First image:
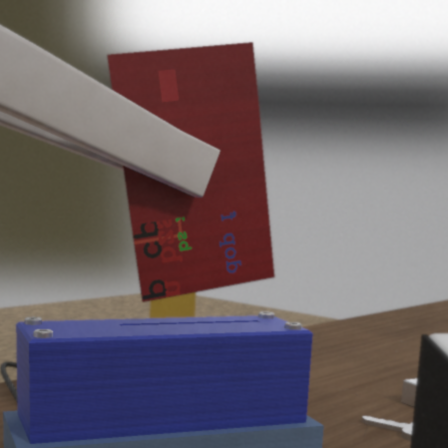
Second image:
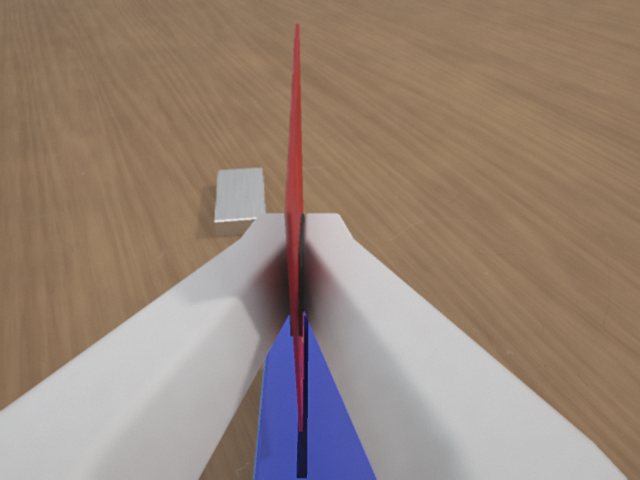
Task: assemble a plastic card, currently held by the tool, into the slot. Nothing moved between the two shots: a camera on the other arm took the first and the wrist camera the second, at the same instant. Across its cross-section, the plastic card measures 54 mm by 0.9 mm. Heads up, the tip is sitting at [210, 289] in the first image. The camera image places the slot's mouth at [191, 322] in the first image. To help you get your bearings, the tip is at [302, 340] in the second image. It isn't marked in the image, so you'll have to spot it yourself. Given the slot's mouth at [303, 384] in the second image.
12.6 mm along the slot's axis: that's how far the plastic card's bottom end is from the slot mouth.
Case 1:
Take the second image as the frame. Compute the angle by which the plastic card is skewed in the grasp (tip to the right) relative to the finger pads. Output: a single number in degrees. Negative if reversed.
0

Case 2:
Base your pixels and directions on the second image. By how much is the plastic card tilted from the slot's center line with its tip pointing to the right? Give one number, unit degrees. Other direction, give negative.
0

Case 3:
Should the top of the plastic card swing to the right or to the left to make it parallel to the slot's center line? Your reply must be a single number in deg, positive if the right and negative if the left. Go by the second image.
0

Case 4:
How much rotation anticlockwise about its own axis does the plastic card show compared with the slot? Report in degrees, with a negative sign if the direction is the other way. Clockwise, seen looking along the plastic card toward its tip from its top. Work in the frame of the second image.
0

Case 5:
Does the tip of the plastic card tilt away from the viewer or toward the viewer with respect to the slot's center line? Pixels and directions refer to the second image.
away

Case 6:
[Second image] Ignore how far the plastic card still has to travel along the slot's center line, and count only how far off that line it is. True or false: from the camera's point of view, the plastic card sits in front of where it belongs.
False

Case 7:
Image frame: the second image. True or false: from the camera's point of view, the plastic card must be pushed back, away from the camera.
False

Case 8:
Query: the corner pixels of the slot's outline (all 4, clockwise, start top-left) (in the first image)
[118, 324], [257, 320], [260, 321], [120, 325]

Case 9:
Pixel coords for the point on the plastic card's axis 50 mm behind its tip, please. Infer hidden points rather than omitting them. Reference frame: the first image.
[194, 154]

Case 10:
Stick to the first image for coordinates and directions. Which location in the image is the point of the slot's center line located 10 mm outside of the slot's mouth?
[192, 296]

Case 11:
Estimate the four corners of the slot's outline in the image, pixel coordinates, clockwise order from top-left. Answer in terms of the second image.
[300, 315], [308, 315], [307, 478], [296, 478]

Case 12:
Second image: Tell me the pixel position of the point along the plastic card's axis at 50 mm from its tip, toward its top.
[298, 235]

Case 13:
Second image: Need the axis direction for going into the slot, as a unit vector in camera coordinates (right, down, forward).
[0.00, 0.77, 0.63]

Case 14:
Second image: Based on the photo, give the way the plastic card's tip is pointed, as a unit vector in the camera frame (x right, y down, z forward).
[0.00, 0.66, 0.75]

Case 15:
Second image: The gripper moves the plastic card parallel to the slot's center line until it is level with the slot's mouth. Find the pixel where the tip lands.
[302, 364]

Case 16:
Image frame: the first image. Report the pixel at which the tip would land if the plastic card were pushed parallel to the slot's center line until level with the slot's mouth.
[208, 322]

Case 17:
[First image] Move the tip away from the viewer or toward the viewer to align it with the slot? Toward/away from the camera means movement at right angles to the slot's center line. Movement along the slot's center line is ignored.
toward

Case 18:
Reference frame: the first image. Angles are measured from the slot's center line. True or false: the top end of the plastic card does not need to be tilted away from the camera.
False
